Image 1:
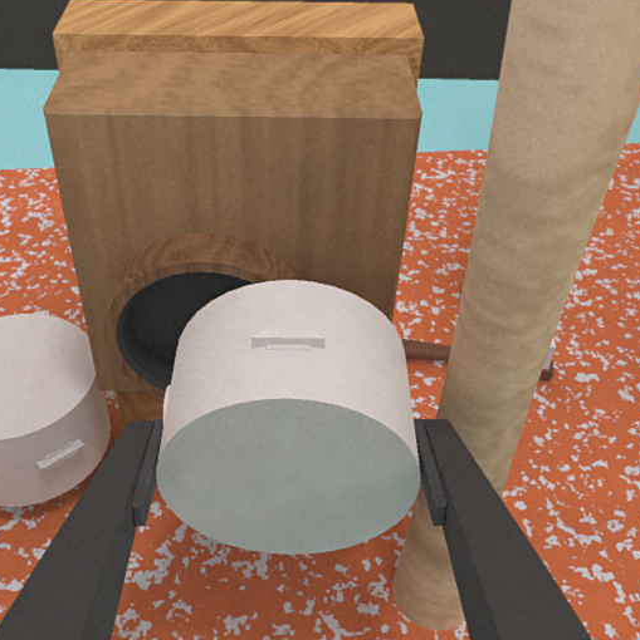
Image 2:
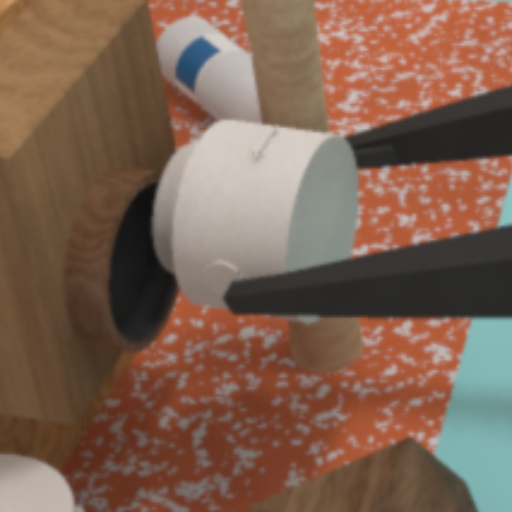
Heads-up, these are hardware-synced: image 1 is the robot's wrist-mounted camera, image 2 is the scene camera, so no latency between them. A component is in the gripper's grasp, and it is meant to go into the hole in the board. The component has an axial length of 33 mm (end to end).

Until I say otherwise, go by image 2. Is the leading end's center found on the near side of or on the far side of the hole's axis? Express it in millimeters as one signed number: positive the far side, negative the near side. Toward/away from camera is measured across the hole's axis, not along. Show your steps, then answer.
Image 2: leading end at x=183, y=207, hole at x=147, y=262
Image 1: leading end at x=291, y=336, hole at x=206, y=340
Let g be the gap along the axis, d the offset away from image 2's camera, and s the offset downward in image 2
s ≈ -12.8 mm
In image 2 it looks 5.7 mm out along the axis: 0.91 g + 0.42 d + 0.01 s = 5.7
In image 1 it looks 15.6 mm across the axis (right is positive): 0.83 d - 0.56 s = 15.6
Solving: g = 1.7 mm, d = 10.2 mm
Answer: 10.2
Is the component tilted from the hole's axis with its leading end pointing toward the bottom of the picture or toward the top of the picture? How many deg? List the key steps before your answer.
Leading end at x=183, y=207
30 mm back along its center line: x=311, y=227
If it were straight, that would be at x=312, y=224
The difference has a component of 3.2 px toward the bottom of the picture
At about 4.61 px/mm, that's 3.2 / 4.61 = 0.7 mm
Its rear end leans asin(0.7 / 30) = 1° that way, so its leading end points toward the top of the picture
Answer: 1 degree up
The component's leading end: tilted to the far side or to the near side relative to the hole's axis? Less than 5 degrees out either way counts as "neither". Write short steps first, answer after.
If it were straight, the component would be seen about 66° from end-on
It's seen about 66° from end-on
Its rear end leans 66 - 66 = 0°
Answer: neither
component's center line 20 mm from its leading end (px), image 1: x=289, y=420
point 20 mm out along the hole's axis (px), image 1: x=198, y=422
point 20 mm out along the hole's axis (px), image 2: x=235, y=274
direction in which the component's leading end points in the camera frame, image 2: [-0.98, -0.14, 0.17]
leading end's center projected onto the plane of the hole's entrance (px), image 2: x=175, y=206
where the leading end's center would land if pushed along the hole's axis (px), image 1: x=291, y=330
